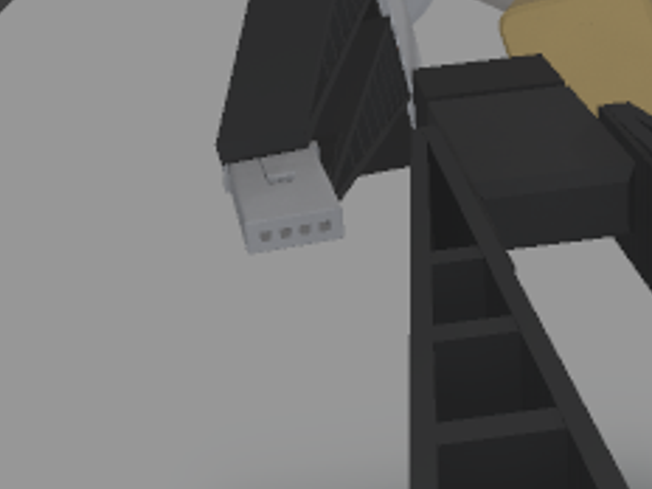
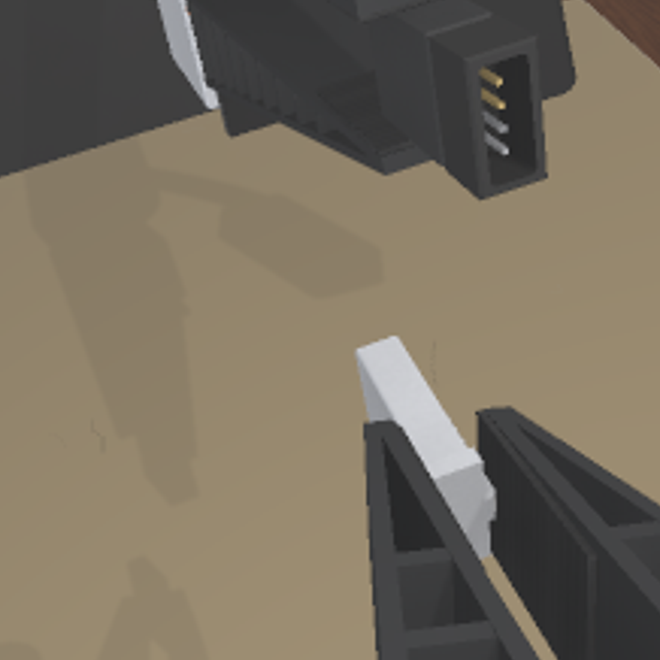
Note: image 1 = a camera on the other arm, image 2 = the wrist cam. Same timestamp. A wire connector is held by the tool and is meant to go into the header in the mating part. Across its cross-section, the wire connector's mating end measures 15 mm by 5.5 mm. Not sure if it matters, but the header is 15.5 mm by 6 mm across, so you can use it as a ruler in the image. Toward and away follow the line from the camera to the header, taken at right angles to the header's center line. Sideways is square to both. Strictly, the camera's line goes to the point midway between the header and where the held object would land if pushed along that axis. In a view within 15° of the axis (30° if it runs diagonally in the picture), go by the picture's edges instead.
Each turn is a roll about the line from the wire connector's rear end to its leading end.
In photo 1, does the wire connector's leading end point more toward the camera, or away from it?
toward
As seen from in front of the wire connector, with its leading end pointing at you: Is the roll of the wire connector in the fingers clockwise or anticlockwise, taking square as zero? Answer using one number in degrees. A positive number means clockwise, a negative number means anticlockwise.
+11
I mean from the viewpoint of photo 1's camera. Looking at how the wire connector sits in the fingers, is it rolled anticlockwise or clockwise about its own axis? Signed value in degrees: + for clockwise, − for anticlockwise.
+11
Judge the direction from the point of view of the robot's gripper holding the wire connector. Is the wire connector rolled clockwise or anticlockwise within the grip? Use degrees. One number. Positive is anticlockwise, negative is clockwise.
+11
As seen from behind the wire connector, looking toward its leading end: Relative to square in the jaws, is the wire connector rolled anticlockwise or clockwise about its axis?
anticlockwise
